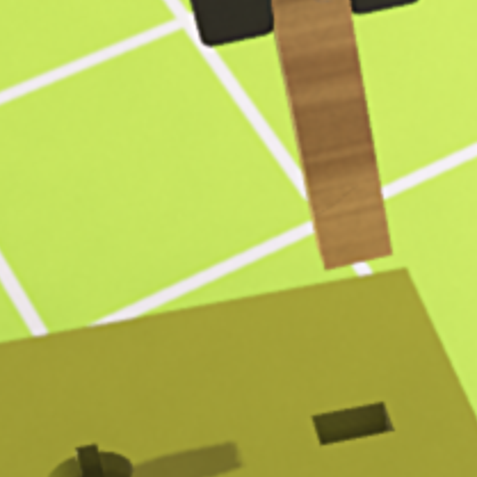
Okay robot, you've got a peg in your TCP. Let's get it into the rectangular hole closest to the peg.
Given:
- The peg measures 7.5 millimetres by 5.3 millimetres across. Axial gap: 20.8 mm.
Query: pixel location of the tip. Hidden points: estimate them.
(354, 250)
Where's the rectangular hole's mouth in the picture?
(352, 423)
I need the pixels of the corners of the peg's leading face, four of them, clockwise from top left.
(316, 246), (382, 231), (393, 255), (325, 271)
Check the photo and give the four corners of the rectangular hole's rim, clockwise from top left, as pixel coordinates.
(311, 415), (383, 401), (394, 430), (320, 445)
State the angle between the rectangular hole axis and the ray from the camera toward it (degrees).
56°
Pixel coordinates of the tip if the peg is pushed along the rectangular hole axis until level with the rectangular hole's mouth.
(375, 410)
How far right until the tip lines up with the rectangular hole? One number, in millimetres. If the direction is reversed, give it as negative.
-2.7
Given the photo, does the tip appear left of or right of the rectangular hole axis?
Right
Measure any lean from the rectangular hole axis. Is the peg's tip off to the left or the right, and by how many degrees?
The right, 3°
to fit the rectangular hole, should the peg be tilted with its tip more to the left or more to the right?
left
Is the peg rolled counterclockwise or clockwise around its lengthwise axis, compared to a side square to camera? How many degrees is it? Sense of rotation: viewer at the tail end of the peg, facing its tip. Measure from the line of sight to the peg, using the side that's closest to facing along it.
Counterclockwise, 6°
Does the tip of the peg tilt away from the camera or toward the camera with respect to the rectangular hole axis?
Away
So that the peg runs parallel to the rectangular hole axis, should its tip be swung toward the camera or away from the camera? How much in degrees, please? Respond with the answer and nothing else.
Toward, 3°
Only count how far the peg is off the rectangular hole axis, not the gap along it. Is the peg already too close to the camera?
No
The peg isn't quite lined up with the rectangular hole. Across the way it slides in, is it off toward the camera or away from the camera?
away
